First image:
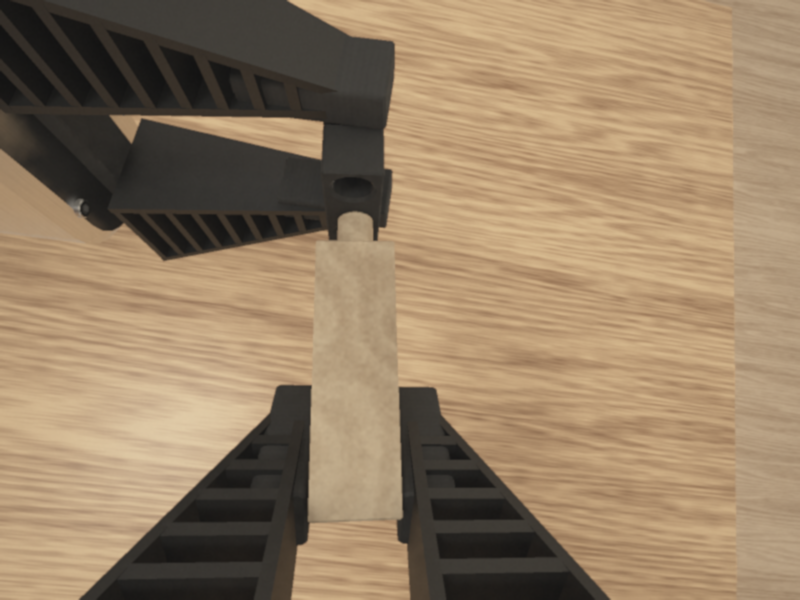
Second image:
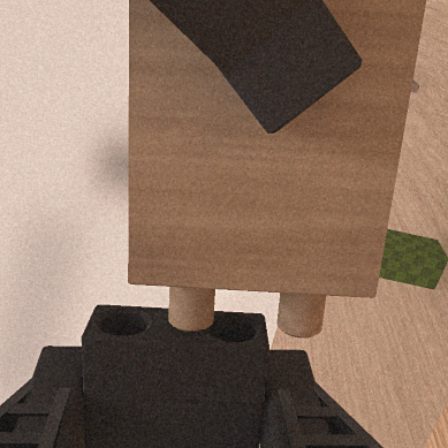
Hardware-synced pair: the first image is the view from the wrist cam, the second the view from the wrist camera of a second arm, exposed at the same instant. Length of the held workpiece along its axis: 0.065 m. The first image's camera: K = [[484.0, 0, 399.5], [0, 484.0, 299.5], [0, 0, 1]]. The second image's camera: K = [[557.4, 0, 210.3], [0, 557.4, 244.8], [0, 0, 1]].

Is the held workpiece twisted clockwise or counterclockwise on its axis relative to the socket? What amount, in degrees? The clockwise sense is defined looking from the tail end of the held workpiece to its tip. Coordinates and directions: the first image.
0°
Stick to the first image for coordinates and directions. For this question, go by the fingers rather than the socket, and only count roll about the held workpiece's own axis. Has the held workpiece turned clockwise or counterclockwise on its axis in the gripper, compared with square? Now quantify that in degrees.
0°
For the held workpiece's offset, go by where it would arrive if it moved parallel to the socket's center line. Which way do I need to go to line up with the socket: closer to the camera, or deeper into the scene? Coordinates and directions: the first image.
Closer to the camera.
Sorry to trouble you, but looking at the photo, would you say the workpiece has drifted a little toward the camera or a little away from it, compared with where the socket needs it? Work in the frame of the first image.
away
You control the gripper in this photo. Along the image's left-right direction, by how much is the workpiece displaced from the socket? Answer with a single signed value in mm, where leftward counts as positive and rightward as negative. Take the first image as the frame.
-1 mm
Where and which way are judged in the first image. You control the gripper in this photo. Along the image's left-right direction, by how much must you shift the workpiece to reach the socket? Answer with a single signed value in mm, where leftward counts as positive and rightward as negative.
+1 mm
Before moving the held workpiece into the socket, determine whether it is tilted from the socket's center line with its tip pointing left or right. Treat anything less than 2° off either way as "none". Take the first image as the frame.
none
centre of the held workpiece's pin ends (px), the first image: (355, 237)
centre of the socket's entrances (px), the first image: (353, 213)
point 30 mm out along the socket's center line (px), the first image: (350, 338)
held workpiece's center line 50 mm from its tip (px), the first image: (355, 439)
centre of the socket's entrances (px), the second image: (177, 324)
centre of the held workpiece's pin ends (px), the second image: (244, 325)
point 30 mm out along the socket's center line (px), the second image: (183, 162)
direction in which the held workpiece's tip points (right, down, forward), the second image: [-0.05, 0.94, 0.34]
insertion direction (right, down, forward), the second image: [-0.05, 0.93, 0.36]
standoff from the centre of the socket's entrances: 0 mm
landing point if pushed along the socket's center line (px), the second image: (244, 326)
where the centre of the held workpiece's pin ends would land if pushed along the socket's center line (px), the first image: (355, 236)
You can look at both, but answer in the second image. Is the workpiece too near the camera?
No
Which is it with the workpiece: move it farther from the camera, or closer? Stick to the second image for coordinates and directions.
Move it closer to the camera, 1 mm.
